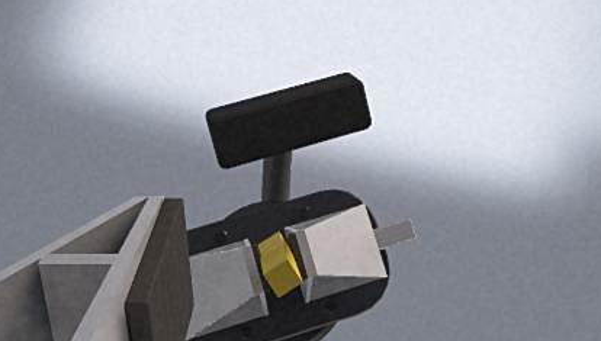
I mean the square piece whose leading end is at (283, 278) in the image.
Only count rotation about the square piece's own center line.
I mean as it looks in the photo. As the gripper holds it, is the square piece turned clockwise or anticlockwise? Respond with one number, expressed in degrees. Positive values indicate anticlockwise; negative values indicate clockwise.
17.1
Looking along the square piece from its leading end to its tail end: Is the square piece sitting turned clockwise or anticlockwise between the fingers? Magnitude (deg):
anticlockwise, 17.1 degrees
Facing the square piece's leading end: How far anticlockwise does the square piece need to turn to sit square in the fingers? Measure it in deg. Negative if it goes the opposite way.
-17.1
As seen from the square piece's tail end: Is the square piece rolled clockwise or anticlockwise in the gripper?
clockwise
